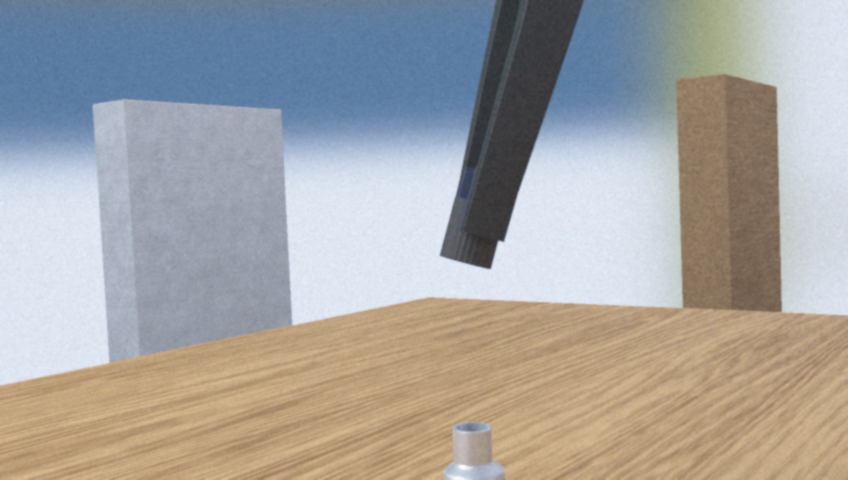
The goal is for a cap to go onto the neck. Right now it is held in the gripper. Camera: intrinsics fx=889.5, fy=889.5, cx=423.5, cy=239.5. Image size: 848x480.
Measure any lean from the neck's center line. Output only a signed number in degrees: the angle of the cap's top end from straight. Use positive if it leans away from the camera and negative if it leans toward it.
3
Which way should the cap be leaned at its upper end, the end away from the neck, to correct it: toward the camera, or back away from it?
Toward the camera
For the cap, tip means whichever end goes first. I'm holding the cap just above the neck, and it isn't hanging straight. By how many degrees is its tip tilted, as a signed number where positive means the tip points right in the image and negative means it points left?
-17°
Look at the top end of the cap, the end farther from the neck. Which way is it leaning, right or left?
Right
